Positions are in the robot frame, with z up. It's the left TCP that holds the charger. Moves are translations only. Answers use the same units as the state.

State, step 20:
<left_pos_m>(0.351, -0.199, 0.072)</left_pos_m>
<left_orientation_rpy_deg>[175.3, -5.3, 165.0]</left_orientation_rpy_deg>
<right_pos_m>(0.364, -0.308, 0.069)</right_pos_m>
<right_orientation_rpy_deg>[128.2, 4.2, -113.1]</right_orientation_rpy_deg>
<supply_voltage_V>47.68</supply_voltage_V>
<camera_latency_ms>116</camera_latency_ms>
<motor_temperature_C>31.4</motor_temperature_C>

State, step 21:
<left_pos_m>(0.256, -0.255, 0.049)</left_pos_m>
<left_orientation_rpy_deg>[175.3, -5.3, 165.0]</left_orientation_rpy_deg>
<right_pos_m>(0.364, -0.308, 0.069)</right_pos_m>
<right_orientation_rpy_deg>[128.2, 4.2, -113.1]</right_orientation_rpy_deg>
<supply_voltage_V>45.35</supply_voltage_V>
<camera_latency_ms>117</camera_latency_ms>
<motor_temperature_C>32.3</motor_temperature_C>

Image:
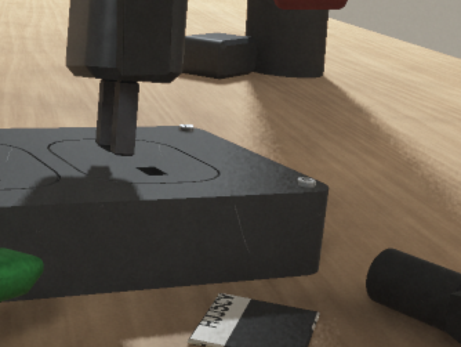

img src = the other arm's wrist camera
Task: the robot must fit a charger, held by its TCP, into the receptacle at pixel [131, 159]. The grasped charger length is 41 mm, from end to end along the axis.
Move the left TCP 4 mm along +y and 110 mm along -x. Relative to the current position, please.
(-0.110, 0.004, 0.000)
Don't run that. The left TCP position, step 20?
(0.351, -0.199, 0.072)
